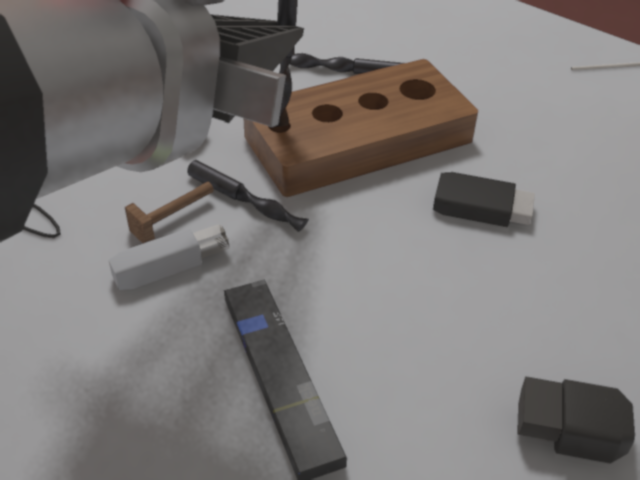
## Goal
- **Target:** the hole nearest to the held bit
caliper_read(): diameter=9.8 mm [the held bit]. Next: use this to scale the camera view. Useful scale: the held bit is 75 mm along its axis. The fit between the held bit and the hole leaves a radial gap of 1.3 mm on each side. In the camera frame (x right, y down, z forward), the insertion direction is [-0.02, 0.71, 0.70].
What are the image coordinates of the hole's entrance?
[279, 125]
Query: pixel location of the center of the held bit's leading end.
[281, 124]
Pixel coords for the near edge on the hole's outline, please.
[279, 132]
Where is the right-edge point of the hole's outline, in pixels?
[291, 125]
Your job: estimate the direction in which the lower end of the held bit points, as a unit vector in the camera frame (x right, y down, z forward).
[-0.08, 0.77, 0.63]
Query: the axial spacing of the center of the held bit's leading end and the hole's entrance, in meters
0.0015 m
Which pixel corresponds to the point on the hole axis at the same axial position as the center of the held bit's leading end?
[279, 123]
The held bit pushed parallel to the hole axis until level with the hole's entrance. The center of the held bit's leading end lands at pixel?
[281, 126]
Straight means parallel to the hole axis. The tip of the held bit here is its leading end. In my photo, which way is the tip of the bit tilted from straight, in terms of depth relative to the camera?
Toward the camera
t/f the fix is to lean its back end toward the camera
true
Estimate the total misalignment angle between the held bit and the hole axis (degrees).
6°
